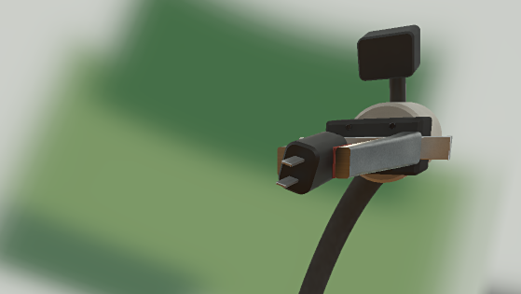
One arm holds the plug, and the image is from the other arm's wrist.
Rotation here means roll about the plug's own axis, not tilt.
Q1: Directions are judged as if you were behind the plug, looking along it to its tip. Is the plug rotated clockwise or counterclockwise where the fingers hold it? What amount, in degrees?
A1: counterclockwise, 18°

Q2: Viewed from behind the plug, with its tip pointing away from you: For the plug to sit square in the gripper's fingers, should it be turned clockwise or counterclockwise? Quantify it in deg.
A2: clockwise, 18°

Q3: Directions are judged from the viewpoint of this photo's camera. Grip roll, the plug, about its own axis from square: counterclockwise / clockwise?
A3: clockwise

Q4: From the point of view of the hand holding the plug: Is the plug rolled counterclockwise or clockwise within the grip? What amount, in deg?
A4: counterclockwise, 18°
